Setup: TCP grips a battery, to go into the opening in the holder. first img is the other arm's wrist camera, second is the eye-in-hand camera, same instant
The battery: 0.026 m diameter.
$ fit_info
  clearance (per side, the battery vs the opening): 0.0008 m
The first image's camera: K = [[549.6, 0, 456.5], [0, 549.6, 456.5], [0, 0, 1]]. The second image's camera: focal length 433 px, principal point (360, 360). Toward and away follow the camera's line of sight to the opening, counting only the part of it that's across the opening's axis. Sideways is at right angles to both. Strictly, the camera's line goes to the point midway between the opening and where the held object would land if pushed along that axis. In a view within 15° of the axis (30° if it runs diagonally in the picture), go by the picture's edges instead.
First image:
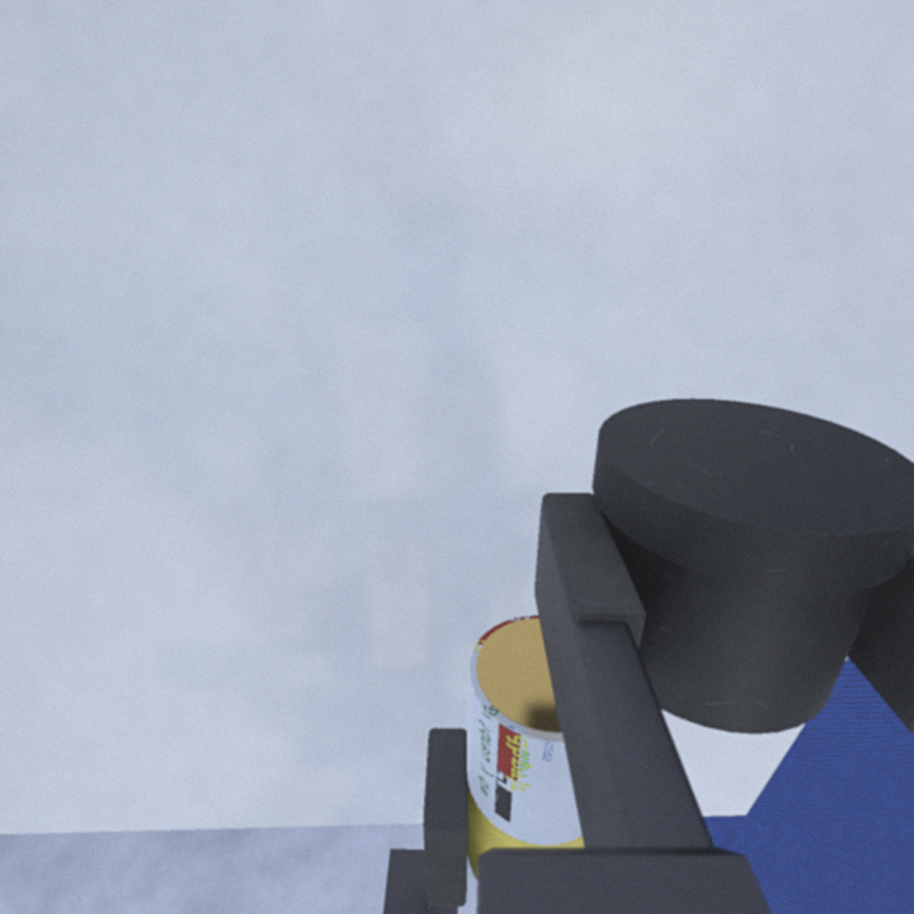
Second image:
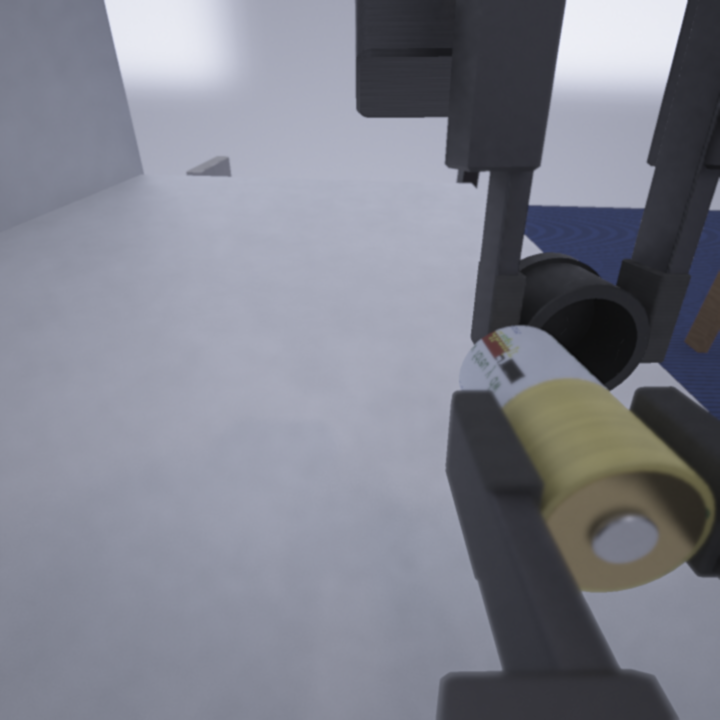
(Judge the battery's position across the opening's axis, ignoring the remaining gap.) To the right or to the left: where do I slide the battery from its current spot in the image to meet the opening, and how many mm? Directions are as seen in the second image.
To the right, 17.5 mm
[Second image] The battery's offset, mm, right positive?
-17.5 mm
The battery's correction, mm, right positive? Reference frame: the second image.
17.5 mm
